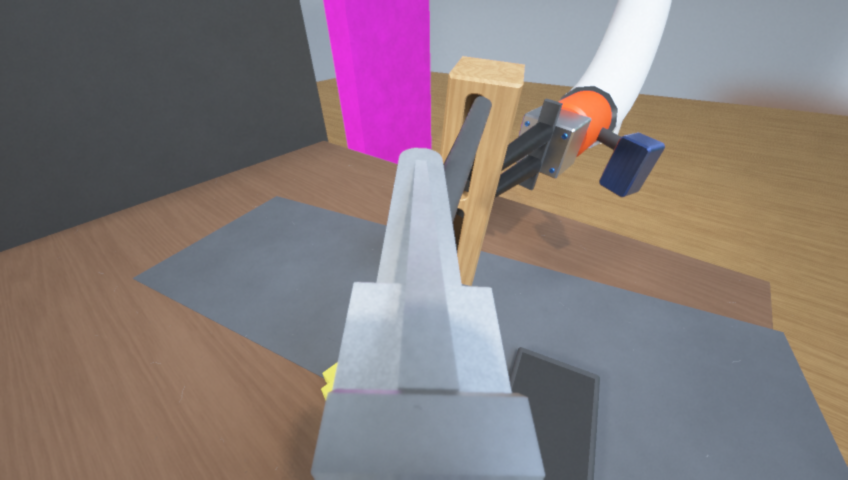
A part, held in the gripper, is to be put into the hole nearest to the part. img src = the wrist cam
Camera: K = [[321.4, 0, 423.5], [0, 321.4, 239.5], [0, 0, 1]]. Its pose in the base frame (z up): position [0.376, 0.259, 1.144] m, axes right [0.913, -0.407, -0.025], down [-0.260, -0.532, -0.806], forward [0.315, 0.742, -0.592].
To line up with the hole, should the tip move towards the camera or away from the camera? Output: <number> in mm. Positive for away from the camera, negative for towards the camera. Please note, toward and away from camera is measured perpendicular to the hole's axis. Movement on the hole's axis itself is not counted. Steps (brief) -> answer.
Tip at [456, 155], hole at [466, 153]
Gap along the axis ≈ 26.2 mm
Pushed straight in, it lands at [464, 136]
Its miss has a component of 14.6 px towards the camera
Scale that way ≈ 1.56 px/mm
Offset = 14.6 / 1.56 = 9.4 mm
So: 9.4

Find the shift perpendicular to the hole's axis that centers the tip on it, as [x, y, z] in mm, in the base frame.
[2.0, -0.7, -10.4]

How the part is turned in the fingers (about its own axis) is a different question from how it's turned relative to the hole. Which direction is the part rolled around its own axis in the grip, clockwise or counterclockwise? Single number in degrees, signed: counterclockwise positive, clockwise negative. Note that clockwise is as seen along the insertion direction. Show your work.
Across its tip, its midline runs from [449, 151] to [463, 159]
Square in the fingers, that would run from [448, 153] to [464, 156]
So it's rolled about 18° clockwise
So: -18

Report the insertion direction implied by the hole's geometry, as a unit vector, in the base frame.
[0.62, 0.78, 0.06]

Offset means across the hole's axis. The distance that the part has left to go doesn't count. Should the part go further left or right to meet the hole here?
right

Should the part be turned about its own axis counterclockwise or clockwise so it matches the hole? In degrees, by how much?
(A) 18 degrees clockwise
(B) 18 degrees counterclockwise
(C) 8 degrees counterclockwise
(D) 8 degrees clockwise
B

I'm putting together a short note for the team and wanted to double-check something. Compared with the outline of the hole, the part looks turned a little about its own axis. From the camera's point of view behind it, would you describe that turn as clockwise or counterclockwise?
Clockwise

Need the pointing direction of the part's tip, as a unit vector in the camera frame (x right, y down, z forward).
[0.27, -0.65, 0.71]

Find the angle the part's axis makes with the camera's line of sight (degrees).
29

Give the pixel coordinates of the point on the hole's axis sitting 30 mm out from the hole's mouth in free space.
[458, 176]

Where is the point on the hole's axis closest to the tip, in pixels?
[459, 173]

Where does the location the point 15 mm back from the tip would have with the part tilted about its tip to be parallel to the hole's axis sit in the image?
[451, 168]
